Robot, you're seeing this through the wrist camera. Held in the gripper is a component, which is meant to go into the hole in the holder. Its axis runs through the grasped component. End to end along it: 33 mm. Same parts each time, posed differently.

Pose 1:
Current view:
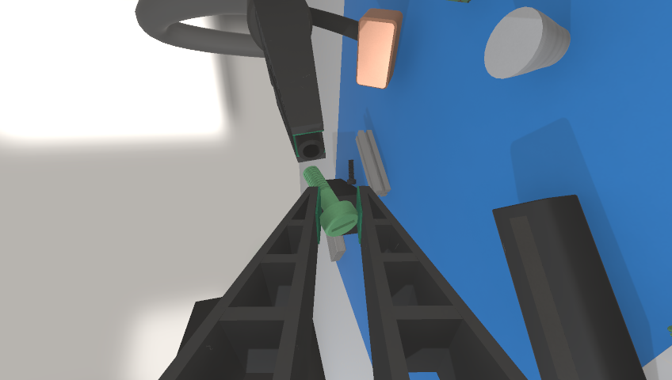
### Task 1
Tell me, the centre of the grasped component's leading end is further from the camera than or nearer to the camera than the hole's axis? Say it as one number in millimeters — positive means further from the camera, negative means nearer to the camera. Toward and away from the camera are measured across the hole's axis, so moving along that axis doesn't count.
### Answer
2
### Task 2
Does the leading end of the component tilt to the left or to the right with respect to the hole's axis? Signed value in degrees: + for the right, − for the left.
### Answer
-14
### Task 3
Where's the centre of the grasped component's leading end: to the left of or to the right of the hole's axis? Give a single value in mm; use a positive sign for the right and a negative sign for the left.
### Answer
-3
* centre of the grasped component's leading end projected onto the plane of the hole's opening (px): [306, 155]

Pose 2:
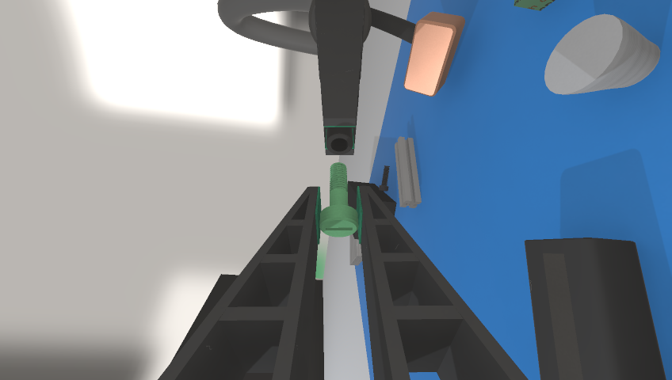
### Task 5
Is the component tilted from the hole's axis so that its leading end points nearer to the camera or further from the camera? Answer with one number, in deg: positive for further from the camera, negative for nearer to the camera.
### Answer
-1
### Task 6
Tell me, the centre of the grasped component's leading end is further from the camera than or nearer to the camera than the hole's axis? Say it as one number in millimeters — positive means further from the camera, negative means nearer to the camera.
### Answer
4
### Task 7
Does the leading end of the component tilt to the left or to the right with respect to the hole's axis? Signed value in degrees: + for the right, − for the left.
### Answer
-1
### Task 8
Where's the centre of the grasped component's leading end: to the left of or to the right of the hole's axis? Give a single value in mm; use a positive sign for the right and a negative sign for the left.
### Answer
0
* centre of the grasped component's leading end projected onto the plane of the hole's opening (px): [338, 151]

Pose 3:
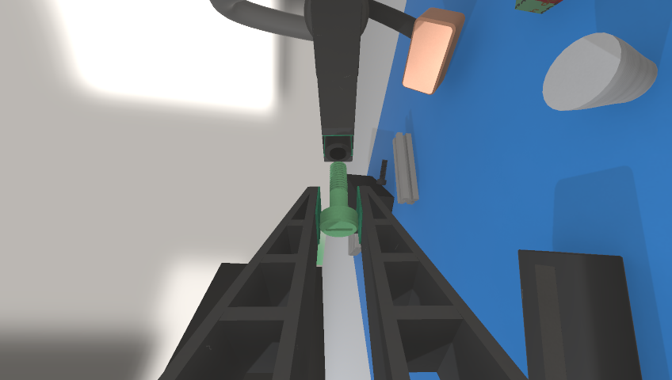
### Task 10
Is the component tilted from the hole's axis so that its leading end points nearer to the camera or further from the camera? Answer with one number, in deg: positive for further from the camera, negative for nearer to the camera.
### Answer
0
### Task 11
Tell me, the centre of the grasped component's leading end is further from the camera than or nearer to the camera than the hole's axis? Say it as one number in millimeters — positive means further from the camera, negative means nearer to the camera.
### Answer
0
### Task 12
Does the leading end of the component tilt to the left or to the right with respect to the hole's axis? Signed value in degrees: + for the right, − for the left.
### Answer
0
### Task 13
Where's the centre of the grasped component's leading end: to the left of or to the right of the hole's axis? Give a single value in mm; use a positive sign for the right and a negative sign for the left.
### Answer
0
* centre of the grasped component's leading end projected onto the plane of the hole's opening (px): [338, 153]

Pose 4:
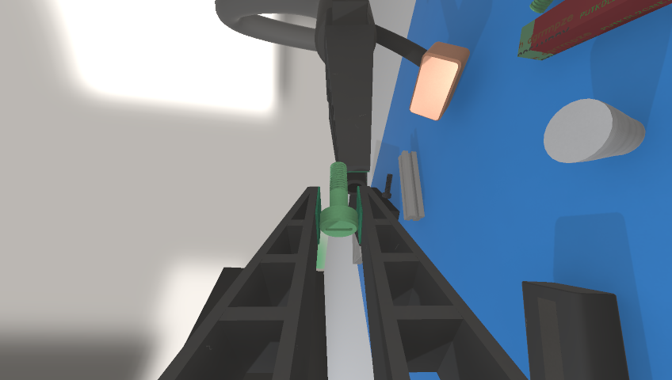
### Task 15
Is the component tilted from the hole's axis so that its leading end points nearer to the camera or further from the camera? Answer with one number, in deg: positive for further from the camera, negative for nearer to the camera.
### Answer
0
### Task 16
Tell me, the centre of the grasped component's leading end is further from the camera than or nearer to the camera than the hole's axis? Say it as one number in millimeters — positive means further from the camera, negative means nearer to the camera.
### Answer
-18
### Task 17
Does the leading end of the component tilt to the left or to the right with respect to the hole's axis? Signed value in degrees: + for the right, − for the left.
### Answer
0
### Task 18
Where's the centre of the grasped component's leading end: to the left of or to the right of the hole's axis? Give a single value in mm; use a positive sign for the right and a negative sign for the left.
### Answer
-8
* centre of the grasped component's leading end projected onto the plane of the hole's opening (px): [338, 165]

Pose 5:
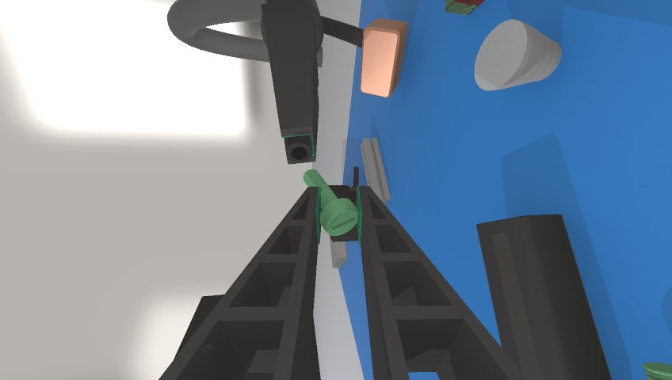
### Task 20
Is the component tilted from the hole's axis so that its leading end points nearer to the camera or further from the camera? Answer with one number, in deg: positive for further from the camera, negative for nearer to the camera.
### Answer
7
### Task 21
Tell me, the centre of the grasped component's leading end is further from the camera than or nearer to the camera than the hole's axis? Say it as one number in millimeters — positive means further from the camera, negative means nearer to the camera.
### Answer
2
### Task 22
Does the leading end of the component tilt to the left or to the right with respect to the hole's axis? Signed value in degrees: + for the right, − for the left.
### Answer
-20
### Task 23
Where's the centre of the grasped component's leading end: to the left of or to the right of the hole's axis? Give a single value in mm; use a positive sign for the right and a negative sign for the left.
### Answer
4
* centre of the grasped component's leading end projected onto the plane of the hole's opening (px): [308, 156]

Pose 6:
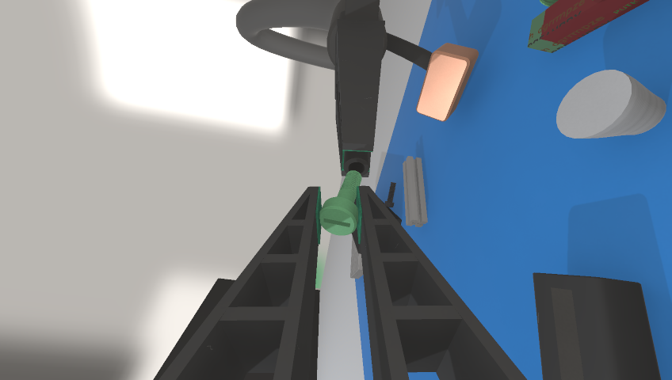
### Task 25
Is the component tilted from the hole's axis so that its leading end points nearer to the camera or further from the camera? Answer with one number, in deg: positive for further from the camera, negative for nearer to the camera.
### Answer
12
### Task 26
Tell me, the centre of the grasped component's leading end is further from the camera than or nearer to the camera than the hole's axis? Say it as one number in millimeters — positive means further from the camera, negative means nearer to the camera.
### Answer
-2
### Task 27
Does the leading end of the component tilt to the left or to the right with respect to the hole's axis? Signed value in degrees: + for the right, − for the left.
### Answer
11
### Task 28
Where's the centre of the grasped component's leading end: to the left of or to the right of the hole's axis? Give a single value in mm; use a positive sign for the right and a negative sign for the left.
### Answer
-1
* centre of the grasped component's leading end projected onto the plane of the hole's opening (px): [354, 166]

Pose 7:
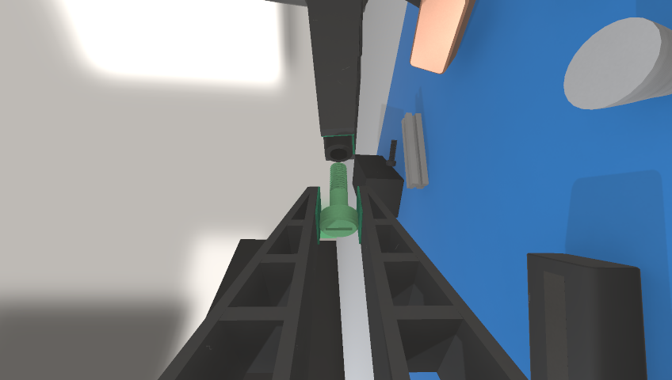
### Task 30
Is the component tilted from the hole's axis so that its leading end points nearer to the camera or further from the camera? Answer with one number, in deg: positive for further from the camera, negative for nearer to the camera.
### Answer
8
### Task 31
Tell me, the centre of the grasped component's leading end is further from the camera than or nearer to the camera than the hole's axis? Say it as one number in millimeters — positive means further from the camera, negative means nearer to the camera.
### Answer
3
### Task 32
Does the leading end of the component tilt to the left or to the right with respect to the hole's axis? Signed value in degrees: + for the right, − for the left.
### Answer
0
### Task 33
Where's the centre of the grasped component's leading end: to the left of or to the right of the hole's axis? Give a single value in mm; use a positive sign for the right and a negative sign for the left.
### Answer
0
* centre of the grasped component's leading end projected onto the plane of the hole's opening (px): [338, 158]

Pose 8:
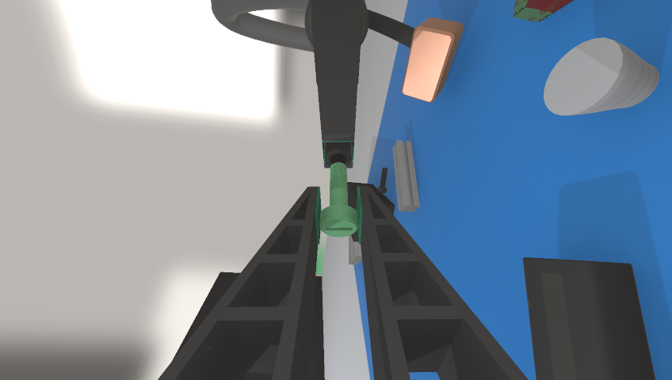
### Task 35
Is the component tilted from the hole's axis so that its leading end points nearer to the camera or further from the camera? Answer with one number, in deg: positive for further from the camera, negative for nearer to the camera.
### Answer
0
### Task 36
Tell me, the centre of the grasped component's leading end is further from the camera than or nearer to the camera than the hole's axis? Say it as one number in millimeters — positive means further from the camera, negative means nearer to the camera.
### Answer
0
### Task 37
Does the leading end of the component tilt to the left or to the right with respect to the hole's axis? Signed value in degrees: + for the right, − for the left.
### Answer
0
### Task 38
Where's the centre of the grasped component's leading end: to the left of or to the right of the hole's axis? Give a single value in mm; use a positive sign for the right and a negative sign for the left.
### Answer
0
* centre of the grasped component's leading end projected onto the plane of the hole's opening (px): [338, 159]
